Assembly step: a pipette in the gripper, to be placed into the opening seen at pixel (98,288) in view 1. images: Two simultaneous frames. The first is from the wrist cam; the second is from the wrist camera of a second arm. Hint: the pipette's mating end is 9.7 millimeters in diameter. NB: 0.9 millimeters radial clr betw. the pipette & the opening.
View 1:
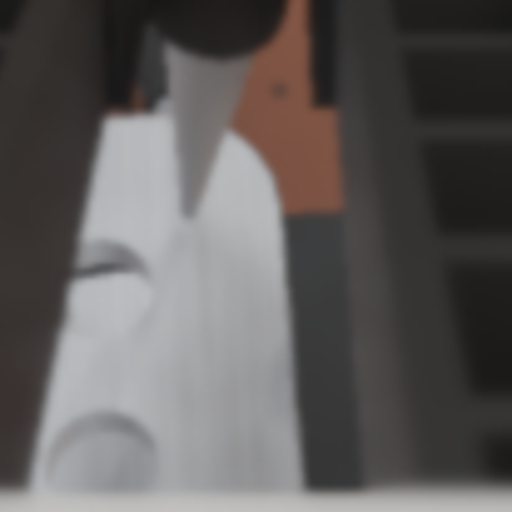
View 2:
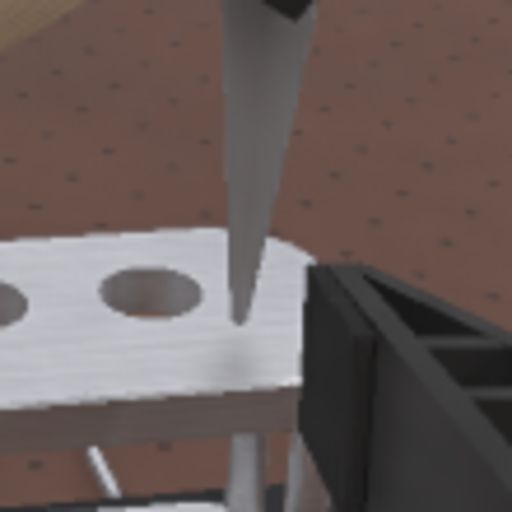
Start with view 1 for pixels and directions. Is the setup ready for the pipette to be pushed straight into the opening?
Not yet. Swing the pipette's rear end 6 degrees left, pivoting on its tip. Shift the pipette 10.5 mm left and 6.5 mm toward the camera. Then push it straight in.
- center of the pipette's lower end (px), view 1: (188, 212)
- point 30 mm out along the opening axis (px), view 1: (74, 148)
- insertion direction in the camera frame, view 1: [0.00, 0.58, 0.82]
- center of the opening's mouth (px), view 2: (150, 292)
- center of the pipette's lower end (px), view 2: (238, 319)
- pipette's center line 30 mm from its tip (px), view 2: (263, 69)
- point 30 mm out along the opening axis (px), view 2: (161, 38)
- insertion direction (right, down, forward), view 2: [0.00, 0.84, 0.54]
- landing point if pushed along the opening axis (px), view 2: (237, 334)
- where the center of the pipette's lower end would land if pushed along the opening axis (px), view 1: (189, 220)
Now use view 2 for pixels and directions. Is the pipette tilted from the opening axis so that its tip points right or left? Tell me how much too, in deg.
left, 1 degree
